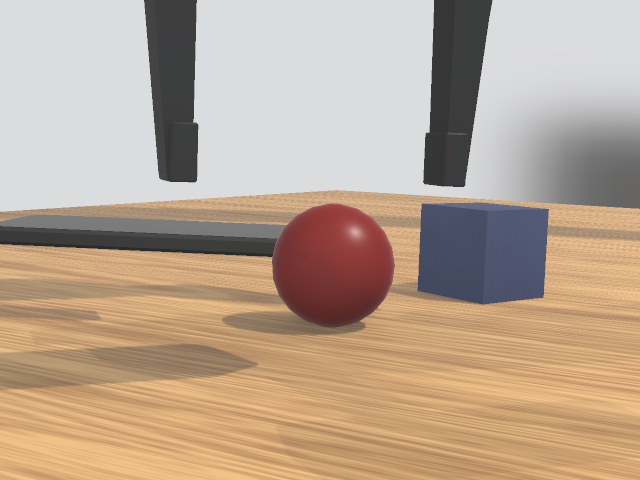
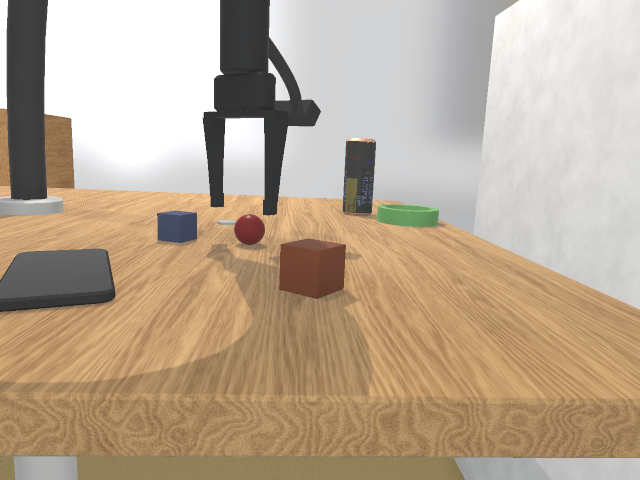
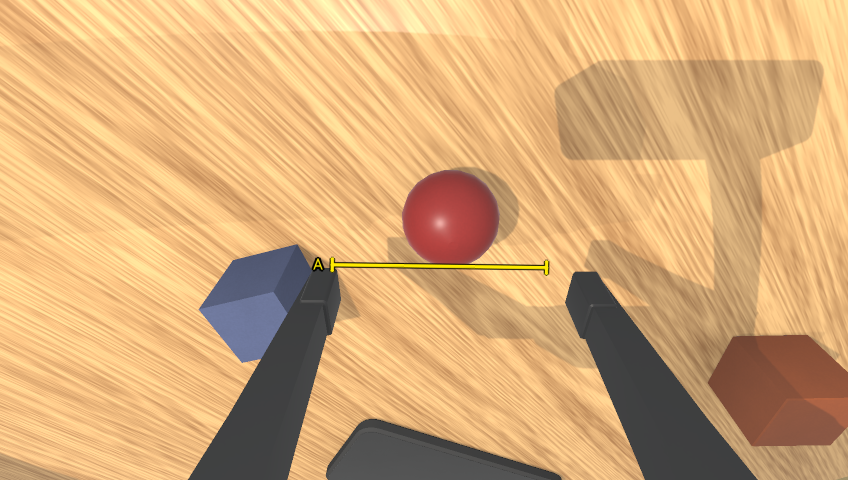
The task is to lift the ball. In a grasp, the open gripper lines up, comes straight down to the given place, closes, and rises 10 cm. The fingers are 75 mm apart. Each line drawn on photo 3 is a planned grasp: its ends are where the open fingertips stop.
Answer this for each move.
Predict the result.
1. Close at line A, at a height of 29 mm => It slips out of the fingers as they lift.
